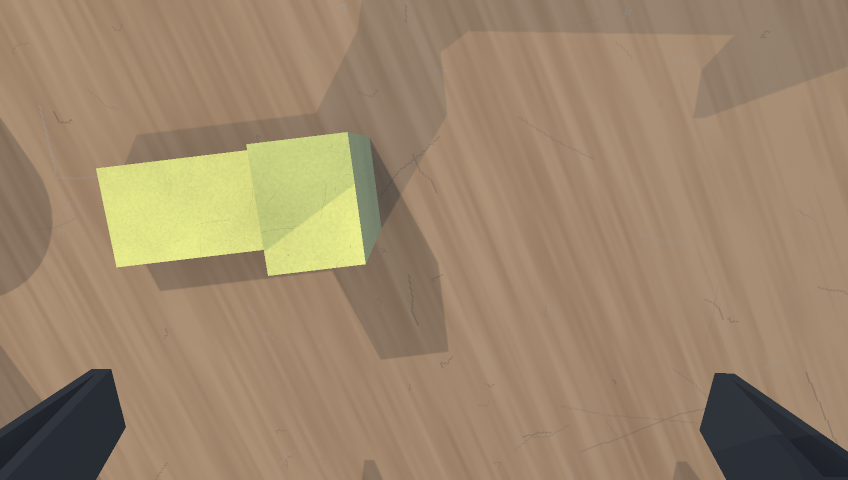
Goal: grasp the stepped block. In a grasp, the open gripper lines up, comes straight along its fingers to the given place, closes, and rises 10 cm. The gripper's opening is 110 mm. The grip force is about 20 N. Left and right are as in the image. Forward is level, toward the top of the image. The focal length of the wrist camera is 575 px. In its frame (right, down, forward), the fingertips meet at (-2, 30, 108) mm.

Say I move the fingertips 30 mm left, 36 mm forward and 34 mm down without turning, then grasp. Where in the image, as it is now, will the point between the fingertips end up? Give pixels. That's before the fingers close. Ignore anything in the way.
(288, 193)

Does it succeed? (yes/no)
no

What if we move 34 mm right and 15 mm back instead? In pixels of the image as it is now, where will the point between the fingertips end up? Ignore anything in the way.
(593, 471)
